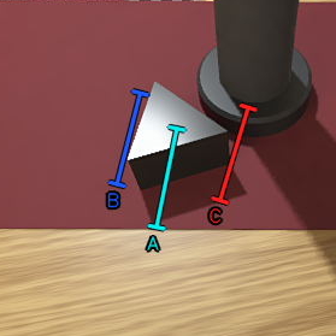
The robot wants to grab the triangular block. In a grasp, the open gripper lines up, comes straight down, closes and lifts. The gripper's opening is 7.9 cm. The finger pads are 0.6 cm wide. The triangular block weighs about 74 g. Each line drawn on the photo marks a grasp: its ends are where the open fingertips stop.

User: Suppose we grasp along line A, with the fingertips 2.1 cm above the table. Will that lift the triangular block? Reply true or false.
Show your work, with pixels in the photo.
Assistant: Open fingertips: (156, 227) and (176, 128)
Way in: a finger hits the triangular block at (169, 109).
Answer: false
